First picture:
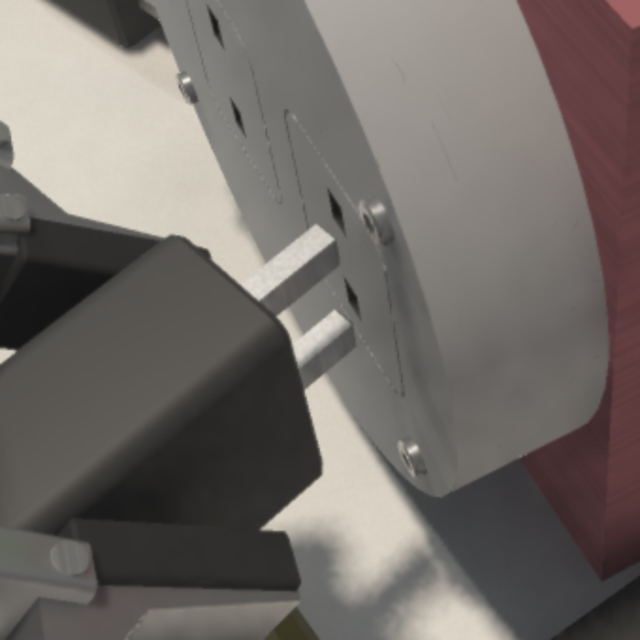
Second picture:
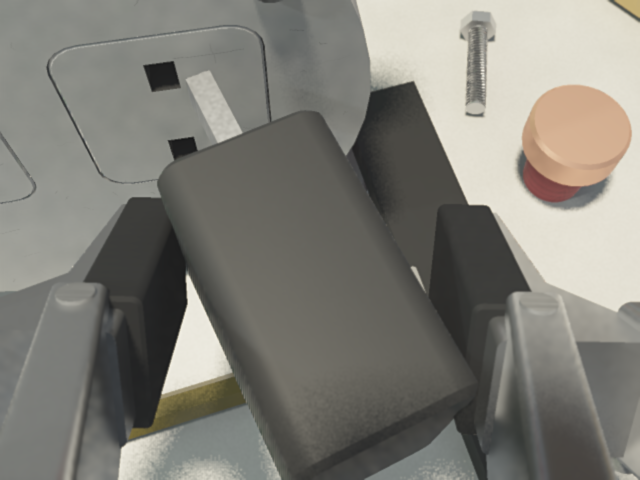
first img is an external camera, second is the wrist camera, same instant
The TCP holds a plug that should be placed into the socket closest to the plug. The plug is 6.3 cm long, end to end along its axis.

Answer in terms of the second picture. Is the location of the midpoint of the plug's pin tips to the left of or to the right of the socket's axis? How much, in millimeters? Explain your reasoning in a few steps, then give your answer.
Tip at [206, 122], socket at [174, 115]
Gap along the axis ≈ 3.5 mm
Pushed straight in, it lands at [204, 106]
Its miss has a component of 31.0 px right
Scale that way ≈ 5.78 px/mm
Offset = 31.0 / 5.78 = 5.4 mm
Answer: right, 5.4 mm
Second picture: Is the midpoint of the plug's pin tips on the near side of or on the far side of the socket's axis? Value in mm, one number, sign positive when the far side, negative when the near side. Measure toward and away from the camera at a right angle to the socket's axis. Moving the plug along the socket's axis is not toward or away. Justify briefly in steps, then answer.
The second picture: tip at [206, 122], socket at [174, 115]
The first picture: tip at [339, 286], socket at [345, 257]
Let g be the gap along the axis, d the offset away from the second picture's camera, and s the offset to the right in the second picture
s ≈ 5.4 mm
In the second picture it looks 1.7 mm out along the axis: 0.82 g + 0.58 d - 0.01 s = 1.7
In the first picture it looks 3.6 mm across the axis (down is positive): 0.53 d + 0.85 s = 3.6
Solving: g = 3.5 mm, d = -1.9 mm
Answer: -1.9
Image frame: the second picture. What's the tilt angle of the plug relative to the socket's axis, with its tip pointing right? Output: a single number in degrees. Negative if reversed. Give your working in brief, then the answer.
Tip at [206, 122]
50 mm back along its center line: [337, 379]
If it were straight, that would be at [245, 408]
The difference has a component of 95.1 px right
At about 6.79 px/mm, that's 95.1 / 6.79 = 14.0 mm
Its back end leans asin(14.0 / 50) = 16° that way, so its tip points left
Answer: -16
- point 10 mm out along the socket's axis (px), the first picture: [286, 284]
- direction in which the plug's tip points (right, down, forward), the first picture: [0.73, -0.59, 0.35]
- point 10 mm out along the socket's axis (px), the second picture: [179, 164]
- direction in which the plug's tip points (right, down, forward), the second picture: [-0.44, -0.82, 0.36]
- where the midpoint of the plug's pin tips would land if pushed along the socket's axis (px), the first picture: [360, 276]
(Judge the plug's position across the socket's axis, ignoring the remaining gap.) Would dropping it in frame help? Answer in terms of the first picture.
No
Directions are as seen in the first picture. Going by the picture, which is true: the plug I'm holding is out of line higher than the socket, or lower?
lower
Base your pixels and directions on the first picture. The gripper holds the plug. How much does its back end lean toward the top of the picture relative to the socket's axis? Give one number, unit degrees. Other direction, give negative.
-14
